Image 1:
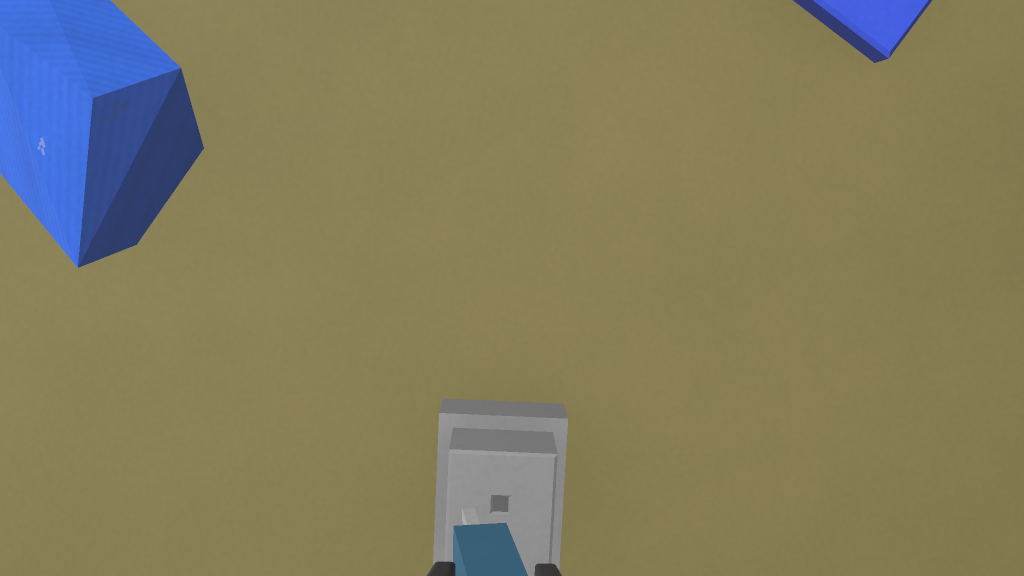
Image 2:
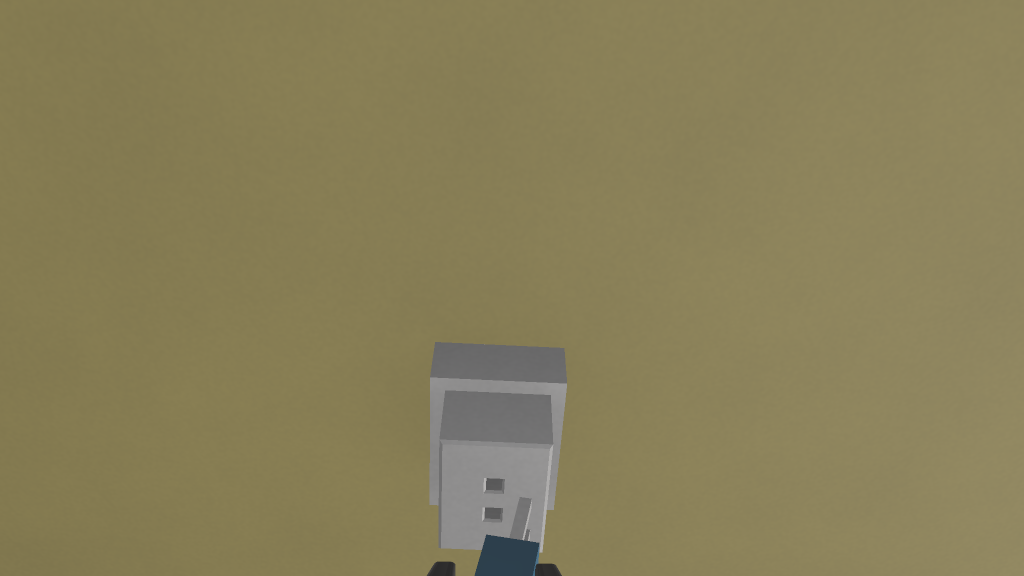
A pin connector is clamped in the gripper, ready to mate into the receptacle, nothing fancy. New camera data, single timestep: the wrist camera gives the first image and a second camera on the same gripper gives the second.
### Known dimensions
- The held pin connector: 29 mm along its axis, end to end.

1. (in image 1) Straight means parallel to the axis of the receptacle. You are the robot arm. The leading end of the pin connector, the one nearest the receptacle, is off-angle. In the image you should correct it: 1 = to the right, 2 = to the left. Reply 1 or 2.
1
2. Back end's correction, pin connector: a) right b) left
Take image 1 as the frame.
b
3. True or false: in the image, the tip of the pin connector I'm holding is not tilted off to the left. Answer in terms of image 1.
False
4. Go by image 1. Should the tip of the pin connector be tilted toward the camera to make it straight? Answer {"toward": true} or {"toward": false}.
{"toward": false}
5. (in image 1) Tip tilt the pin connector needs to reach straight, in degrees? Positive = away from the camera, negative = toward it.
+3°
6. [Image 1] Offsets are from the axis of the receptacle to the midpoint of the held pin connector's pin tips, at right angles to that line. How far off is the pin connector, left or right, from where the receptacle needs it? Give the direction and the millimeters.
4.0 mm left
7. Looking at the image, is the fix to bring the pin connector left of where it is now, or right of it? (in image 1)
The fix is to bring it right.
